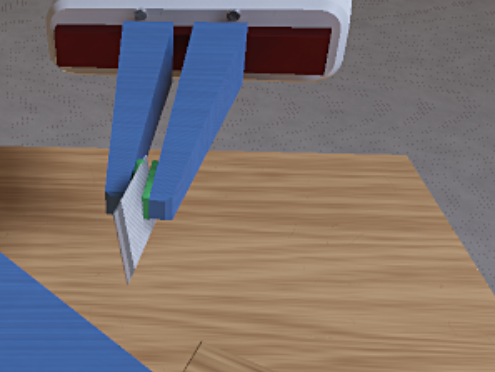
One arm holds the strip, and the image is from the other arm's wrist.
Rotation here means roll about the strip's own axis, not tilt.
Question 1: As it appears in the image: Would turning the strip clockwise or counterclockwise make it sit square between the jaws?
clockwise
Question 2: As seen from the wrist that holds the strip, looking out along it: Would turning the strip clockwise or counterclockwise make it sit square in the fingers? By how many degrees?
13 degrees counterclockwise
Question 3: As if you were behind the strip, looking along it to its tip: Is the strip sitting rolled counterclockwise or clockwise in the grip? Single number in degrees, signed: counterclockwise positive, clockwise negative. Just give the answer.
-13
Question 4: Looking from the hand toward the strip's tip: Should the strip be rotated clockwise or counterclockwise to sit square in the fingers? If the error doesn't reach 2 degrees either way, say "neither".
counterclockwise
